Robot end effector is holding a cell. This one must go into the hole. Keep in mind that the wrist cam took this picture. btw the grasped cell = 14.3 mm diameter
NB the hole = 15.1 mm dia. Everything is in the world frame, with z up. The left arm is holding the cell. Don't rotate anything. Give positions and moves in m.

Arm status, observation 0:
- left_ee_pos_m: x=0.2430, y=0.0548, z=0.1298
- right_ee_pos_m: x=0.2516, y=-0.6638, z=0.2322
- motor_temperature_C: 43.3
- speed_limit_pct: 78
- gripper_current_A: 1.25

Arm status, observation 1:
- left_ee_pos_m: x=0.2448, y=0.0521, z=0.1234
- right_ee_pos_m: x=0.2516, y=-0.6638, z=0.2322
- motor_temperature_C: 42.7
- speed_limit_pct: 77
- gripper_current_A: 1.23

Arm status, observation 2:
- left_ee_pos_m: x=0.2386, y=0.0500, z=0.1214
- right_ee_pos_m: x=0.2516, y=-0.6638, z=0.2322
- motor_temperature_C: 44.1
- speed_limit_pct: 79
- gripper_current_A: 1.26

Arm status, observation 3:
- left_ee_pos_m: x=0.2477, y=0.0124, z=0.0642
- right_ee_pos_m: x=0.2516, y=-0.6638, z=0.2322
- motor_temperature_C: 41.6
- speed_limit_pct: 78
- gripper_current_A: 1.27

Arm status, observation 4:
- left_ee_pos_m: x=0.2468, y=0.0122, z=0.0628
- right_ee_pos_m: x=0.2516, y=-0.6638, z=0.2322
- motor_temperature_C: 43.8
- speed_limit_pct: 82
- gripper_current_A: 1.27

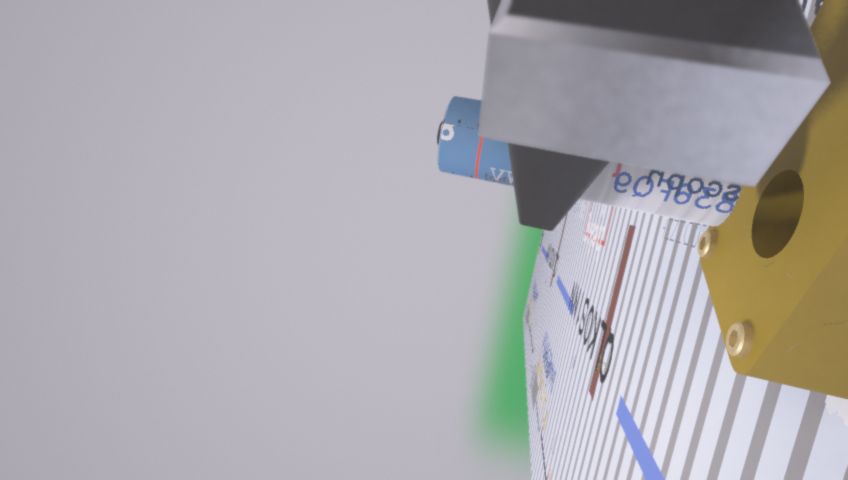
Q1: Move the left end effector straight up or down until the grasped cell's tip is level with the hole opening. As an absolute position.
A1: x=0.2468, y=0.0122, z=0.0551
